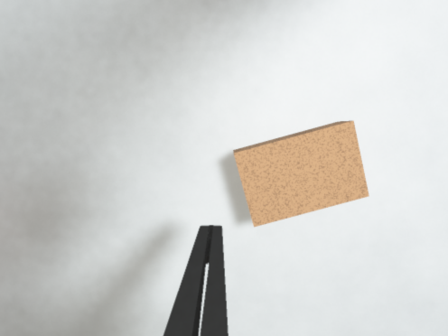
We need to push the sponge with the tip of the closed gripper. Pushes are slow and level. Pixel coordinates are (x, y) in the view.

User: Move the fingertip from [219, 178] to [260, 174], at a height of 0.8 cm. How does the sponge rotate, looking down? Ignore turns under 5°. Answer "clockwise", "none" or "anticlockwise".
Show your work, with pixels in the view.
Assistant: In the view, it goes mostly right.
The center of mass is at [297, 171].
The push's line passes through the center of mass.
Pushing right, through the center of mass, slides it with almost no turn.
Answer: none
